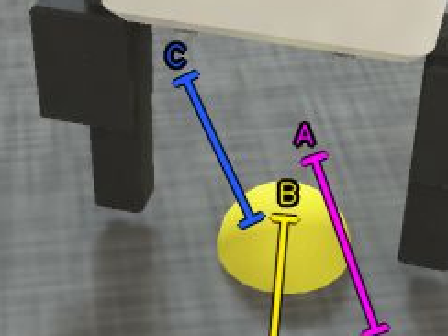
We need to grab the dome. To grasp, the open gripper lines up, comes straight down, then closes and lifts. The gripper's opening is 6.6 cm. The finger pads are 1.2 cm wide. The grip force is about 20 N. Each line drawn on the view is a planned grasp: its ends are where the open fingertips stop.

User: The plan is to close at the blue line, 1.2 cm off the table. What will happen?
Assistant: A finger hits the dome on the way in.
